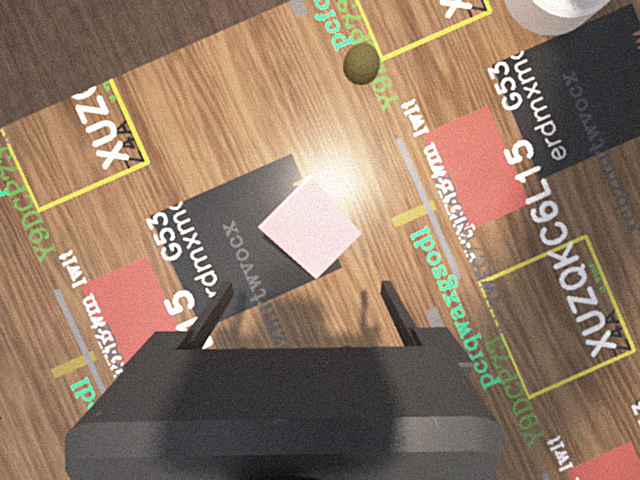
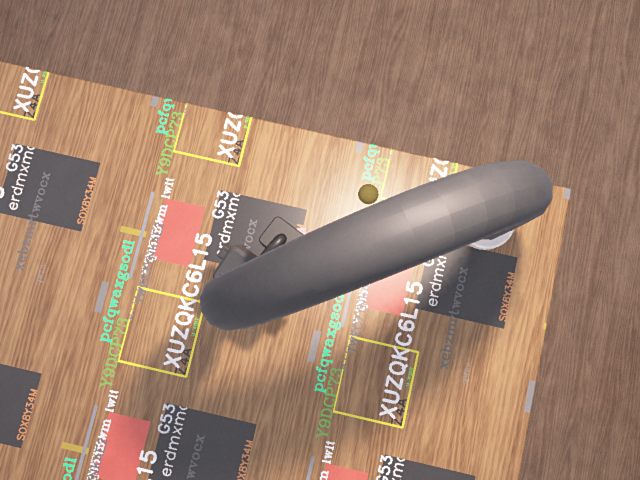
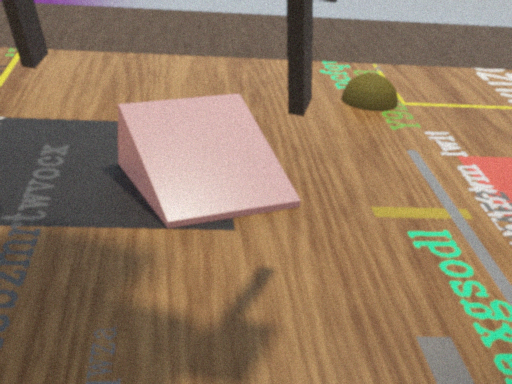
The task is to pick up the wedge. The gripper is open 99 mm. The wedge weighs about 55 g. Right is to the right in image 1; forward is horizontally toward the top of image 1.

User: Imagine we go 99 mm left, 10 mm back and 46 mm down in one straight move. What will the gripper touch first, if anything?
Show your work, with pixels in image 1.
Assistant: Path of the gripper's tip: (307, 287) to (196, 287)
Height above the table: 57 mm to 10 mm
Nothing is in the way.
Answer: Nothing
